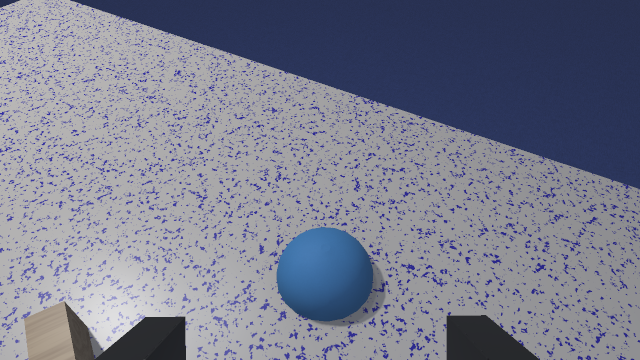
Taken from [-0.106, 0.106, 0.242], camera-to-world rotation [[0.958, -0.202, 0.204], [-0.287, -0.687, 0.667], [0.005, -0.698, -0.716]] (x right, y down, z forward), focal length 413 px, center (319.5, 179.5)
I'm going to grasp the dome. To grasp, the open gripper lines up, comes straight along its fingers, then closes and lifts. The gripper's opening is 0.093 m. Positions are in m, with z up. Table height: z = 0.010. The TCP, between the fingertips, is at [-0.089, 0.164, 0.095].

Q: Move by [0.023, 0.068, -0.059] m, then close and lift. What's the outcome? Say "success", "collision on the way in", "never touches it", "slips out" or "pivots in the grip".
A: slips out

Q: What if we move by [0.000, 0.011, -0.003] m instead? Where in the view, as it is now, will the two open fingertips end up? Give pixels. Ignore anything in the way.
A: [185, 323] and [430, 322]

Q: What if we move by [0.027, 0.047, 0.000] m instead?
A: [241, 227] and [449, 226]
